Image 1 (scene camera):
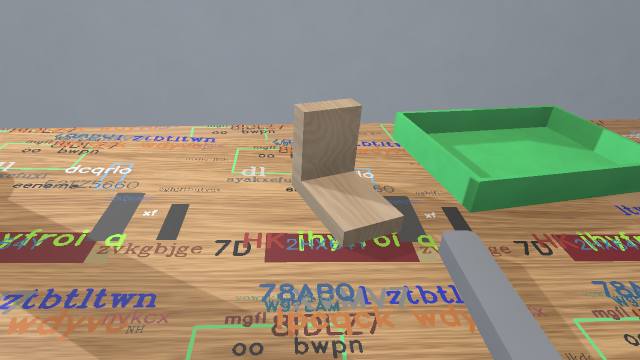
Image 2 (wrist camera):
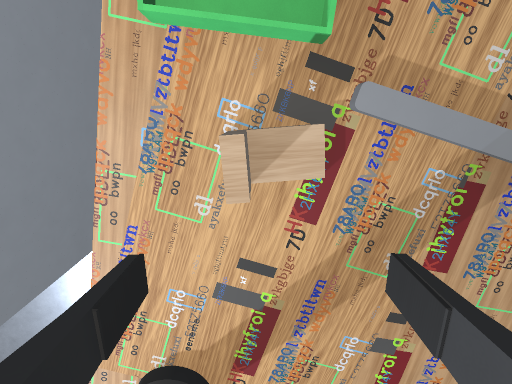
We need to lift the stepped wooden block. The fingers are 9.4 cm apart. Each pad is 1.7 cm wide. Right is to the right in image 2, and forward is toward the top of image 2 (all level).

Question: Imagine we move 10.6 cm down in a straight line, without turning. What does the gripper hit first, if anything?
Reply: Nothing
